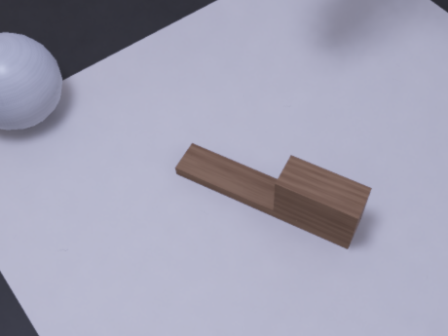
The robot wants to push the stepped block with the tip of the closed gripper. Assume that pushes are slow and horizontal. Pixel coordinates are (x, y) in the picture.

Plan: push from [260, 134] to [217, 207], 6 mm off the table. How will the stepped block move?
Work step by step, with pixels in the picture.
In the picture, it goes mostly down.
The center of mass is at [299, 197]. Projected to the push's height, it's at [298, 207].
The push's line passes left of the center of mass.
Pushing down, left of the center of mass, turns it counterclockwise.
Answer: It slides, and turns counterclockwise by about 35° (seen from above).
